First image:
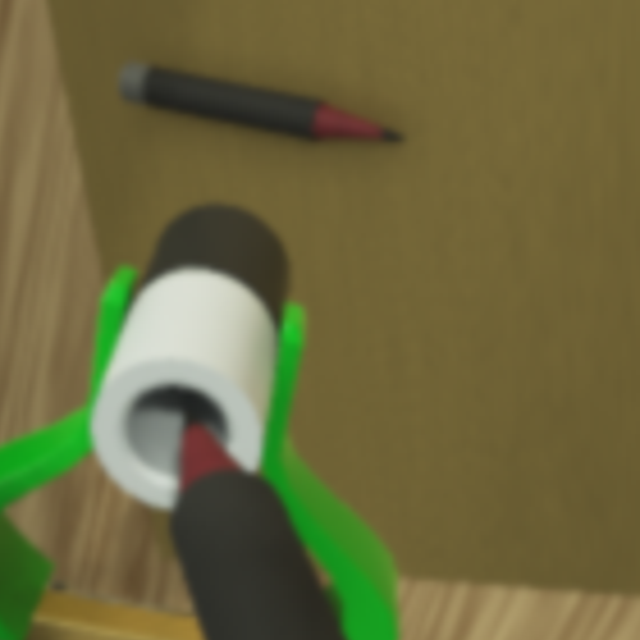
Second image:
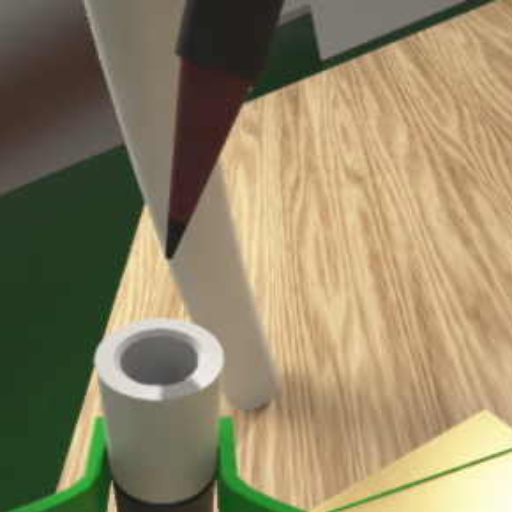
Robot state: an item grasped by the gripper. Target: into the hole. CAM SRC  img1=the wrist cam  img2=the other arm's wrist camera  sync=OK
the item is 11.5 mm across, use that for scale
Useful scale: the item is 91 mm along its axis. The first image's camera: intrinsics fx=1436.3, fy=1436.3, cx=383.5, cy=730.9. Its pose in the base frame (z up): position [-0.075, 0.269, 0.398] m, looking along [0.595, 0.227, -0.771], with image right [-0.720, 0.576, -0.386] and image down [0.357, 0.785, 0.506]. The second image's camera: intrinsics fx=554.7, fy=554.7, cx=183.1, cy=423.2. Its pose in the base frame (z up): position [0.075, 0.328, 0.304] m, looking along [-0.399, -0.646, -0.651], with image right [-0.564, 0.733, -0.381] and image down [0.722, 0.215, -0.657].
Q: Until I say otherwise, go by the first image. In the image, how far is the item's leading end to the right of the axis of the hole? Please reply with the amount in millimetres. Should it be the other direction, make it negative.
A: 0.6
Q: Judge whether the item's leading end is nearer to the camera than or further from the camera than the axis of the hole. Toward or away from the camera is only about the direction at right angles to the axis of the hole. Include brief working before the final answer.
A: The first image: leading end at (187, 416), hole at (177, 436)
The second image: leading end at (168, 258), hole at (159, 355)
Let g be the gap along the axis, d the offset away from the first image's camera, and s the offset to the right in the first image
s ≈ 0.6 mm
In the first image it looks -2.4 mm out along the axis: 0.49 g + 0.87 d = -2.4
In the second image it looks 15.1 mm out along the axis: 0.78 g - 0.62 d - 0.1 s = 15.1
Solving: g = 11.9 mm, d = -9.5 mm
=> Nearer
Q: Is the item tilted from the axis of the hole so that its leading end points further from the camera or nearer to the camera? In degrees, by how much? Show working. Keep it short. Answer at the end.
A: Leading end at (187, 416)
30 mm back along its center line: (235, 540)
If it were straight, that would be at (147, 564)
The difference has a component of 40.0 px nearer to the camera
At about 8.79 px/mm, that's 40.0 / 8.79 = 4.6 mm
Its tail end leans asin(4.6 / 30) = 9° that way, so its leading end points further from the camera
=> Further, 9 degrees
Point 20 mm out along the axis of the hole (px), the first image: (153, 523)
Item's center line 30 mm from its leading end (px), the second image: (226, 31)
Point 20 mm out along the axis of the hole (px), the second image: (154, 238)
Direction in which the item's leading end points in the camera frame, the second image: [-0.26, 0.76, 0.60]
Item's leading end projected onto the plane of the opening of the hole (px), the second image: (169, 321)
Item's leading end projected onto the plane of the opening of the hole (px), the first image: (200, 369)
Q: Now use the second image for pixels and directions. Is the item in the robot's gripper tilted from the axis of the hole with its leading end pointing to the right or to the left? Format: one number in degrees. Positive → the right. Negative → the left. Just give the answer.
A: -15
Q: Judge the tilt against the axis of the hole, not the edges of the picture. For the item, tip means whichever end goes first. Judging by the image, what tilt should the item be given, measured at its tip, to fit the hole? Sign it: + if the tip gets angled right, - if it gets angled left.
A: 15°
